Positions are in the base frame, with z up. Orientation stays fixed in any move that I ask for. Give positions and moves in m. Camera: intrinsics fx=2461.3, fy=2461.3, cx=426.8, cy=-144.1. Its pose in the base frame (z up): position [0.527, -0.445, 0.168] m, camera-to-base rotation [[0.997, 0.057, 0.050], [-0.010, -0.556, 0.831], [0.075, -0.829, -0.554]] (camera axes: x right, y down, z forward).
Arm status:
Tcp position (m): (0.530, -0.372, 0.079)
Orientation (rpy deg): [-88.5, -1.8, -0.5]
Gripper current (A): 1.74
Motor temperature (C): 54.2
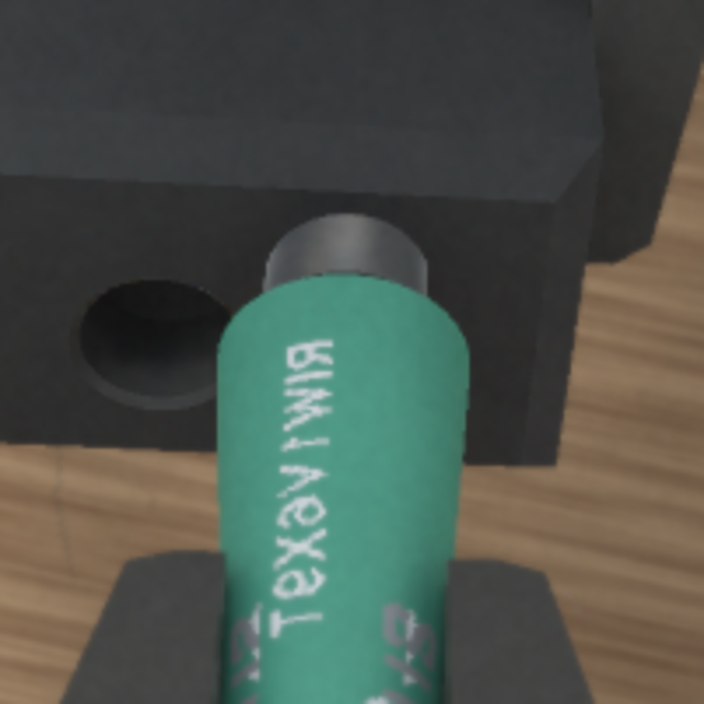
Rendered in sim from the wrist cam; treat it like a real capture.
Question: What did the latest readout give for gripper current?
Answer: 1.74 A
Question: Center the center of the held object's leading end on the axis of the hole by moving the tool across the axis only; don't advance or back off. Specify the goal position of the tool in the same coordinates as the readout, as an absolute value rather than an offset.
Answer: (0.520, -0.372, 0.071)
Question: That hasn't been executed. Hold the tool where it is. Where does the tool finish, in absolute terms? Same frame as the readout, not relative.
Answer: (0.530, -0.372, 0.079)
